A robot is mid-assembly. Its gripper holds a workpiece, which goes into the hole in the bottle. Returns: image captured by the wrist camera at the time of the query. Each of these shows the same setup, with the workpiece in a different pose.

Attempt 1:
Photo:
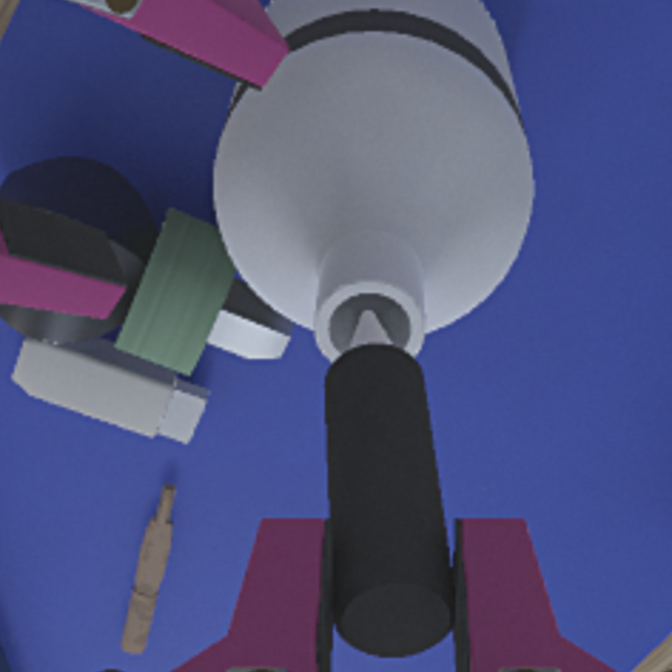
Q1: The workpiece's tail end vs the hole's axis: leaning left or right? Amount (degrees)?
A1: 3.8° right
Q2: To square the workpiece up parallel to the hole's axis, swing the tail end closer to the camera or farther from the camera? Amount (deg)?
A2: 4.2° closer
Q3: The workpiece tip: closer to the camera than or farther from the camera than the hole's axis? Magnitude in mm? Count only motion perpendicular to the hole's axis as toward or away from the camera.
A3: 4.2 mm closer
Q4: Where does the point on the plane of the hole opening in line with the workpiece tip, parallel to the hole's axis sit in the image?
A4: (368, 306)
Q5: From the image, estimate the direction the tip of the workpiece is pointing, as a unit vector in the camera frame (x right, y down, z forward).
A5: [-0.05, -0.61, 0.79]

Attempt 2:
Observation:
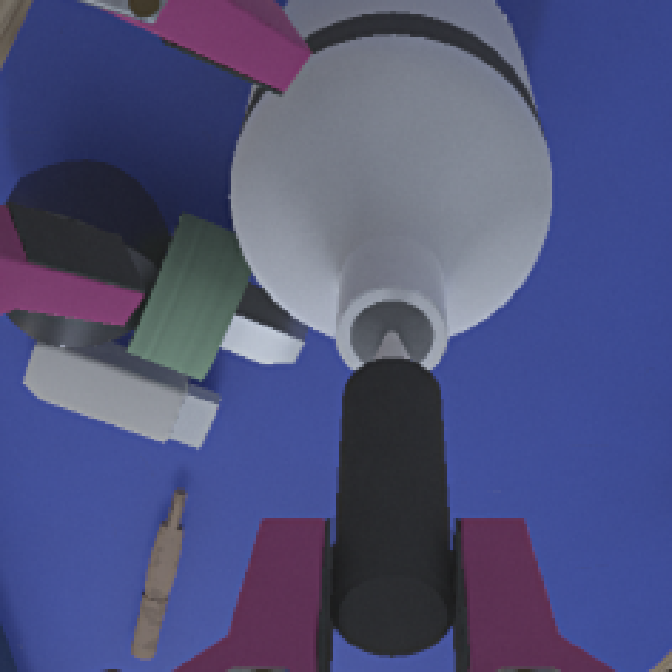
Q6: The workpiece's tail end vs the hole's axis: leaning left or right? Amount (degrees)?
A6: 0.0°
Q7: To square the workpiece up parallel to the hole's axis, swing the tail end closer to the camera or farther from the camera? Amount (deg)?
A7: 0.0°
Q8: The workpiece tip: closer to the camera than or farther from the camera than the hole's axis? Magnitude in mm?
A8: 0.0 mm
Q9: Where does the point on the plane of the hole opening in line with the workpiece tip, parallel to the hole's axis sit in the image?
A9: (391, 336)
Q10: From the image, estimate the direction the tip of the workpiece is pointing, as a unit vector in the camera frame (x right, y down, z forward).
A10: [0.01, -0.55, 0.84]

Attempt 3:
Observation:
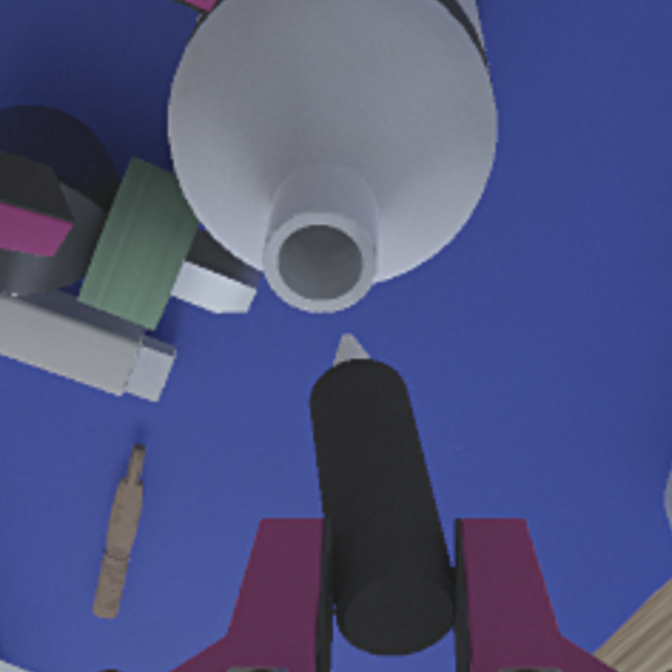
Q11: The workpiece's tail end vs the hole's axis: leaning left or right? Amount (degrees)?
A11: 6.8° right
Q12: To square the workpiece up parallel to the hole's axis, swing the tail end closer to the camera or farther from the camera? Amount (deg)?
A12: 1.4° farther
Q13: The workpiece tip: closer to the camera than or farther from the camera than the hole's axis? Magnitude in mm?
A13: 11.4 mm farther
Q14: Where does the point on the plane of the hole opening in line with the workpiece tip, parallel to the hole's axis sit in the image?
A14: (348, 328)
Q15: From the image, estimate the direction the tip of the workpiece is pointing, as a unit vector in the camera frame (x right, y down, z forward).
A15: [-0.11, -0.54, 0.83]

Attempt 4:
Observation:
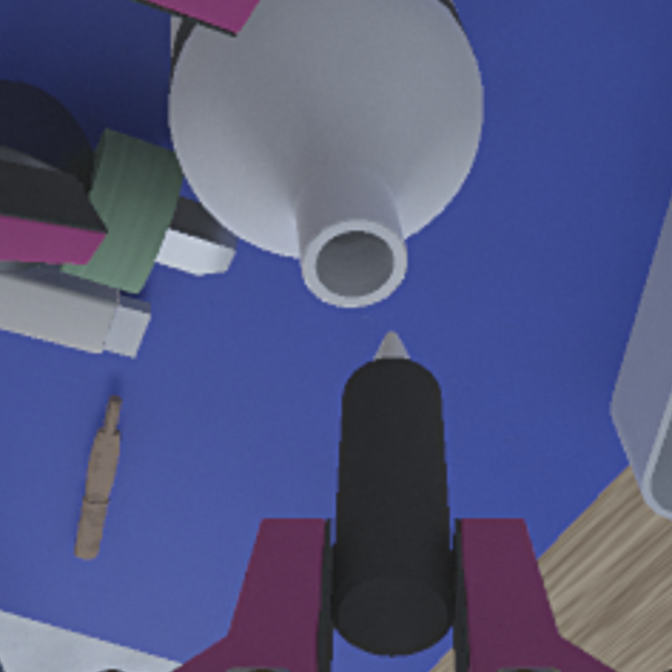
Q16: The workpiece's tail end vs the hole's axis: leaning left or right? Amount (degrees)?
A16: 5.9° left
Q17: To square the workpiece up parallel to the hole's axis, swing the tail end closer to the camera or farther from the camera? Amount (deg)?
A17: 7.8° farther
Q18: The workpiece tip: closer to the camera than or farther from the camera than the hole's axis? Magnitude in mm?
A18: 3.3 mm farther
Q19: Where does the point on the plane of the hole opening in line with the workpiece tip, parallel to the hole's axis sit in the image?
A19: (379, 276)
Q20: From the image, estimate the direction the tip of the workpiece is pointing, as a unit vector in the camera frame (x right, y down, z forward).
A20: [0.01, -0.55, 0.84]

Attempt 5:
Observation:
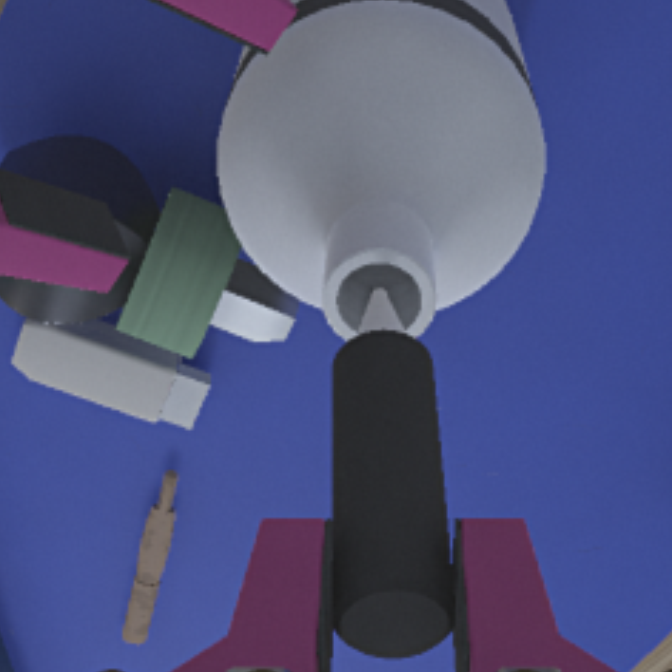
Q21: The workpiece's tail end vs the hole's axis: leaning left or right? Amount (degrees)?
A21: 2.1° right
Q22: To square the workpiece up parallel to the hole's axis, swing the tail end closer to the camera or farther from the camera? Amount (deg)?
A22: 8.7° closer
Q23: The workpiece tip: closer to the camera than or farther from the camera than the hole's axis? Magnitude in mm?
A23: 1.9 mm closer
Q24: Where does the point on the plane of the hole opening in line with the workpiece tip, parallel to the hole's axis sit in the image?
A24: (379, 290)
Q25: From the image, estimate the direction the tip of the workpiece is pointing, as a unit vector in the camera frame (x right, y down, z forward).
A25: [-0.02, -0.67, 0.74]
